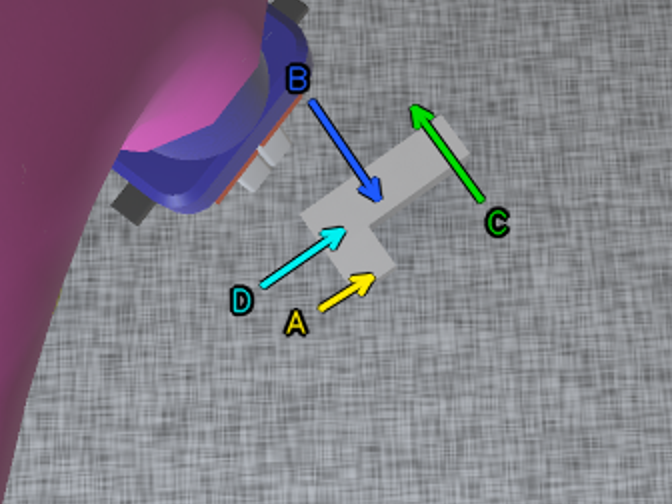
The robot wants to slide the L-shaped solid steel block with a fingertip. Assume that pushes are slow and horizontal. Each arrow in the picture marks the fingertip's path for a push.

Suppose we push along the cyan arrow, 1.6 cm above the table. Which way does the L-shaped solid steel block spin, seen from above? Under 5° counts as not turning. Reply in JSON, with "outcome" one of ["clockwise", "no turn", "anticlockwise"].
{"outcome": "no turn"}
